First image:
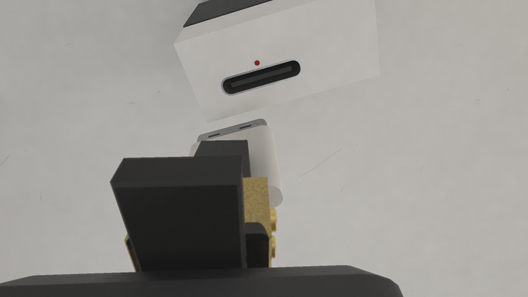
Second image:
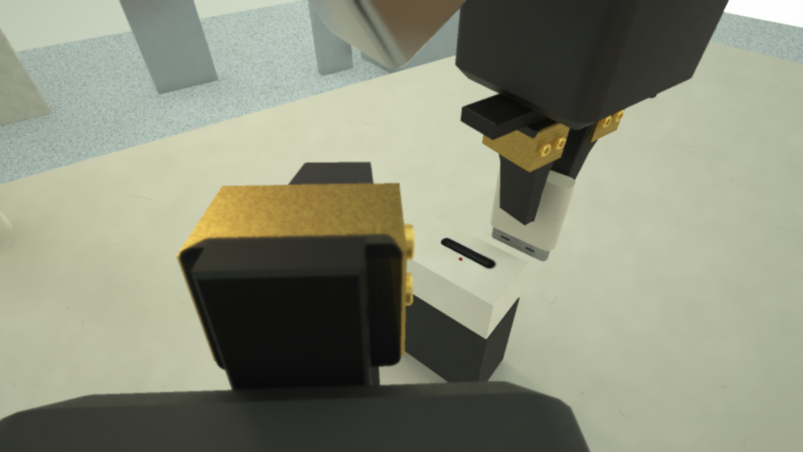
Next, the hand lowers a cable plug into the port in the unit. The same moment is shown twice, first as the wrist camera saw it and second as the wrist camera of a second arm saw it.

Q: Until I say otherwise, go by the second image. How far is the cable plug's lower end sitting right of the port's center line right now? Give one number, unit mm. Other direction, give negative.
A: 24.4
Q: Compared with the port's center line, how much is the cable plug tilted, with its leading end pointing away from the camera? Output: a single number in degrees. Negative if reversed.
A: 0
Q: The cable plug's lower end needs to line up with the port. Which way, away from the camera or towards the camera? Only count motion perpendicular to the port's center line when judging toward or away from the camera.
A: towards
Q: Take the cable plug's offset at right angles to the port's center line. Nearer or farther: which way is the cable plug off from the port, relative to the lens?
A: Farther
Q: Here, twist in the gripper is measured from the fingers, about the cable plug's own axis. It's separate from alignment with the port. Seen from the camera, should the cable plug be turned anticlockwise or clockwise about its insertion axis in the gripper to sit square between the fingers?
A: Clockwise
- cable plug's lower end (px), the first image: (232, 132)
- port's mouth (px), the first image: (261, 77)
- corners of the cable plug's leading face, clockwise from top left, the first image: (195, 135), (264, 116), (268, 128), (201, 146)
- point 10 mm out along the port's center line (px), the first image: (262, 87)
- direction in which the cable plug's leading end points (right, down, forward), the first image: [-0.06, -0.55, 0.84]
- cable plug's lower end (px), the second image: (518, 246)
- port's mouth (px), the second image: (467, 252)
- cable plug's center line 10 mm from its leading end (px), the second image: (522, 231)
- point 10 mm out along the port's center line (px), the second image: (469, 238)
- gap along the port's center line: 0.6 mm
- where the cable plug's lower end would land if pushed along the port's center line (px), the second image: (518, 247)
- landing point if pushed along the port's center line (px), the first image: (232, 131)
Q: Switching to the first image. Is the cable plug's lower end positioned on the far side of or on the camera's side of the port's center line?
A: far side
